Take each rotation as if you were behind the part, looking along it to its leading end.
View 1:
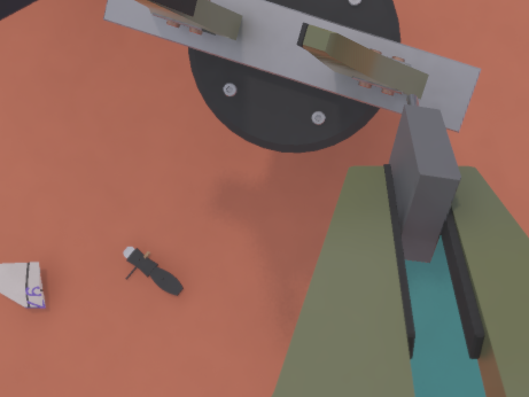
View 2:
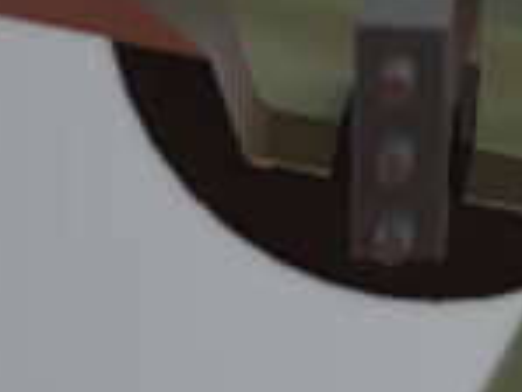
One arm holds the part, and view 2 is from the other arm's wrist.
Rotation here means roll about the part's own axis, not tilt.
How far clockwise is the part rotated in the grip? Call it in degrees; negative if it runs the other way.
10
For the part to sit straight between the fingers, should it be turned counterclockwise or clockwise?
counterclockwise
